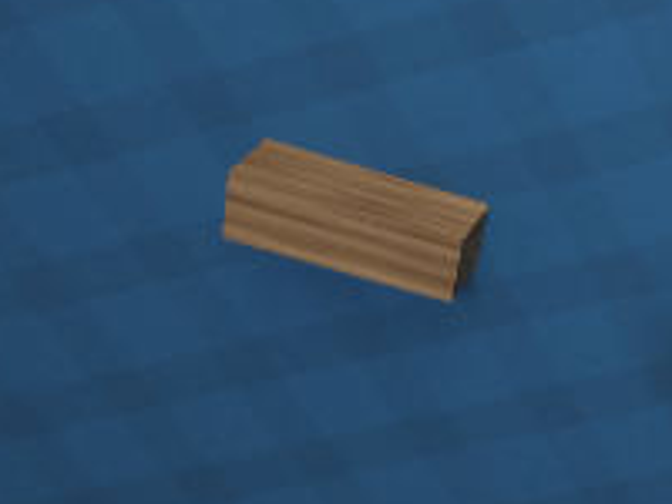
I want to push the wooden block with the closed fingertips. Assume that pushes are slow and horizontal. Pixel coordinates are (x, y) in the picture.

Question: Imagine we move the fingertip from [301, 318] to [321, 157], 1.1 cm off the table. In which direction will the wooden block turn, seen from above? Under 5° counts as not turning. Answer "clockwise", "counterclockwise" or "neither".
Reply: clockwise
